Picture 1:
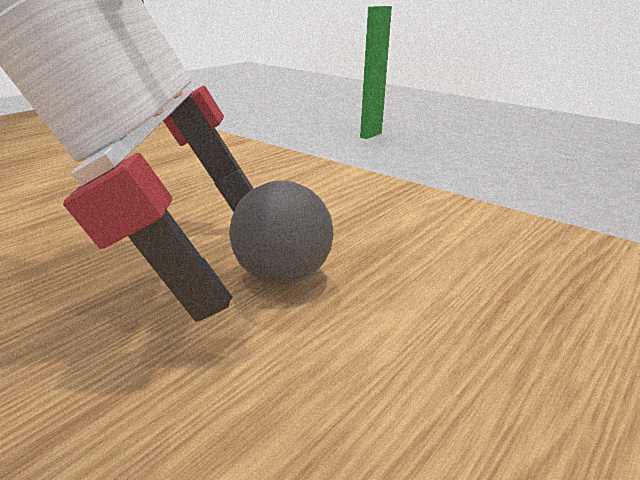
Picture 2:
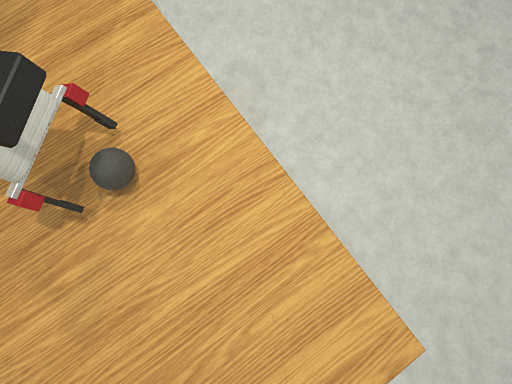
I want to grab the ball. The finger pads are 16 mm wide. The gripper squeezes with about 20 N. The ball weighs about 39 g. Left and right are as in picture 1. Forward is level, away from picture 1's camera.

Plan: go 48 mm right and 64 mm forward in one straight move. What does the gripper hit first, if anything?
The ball
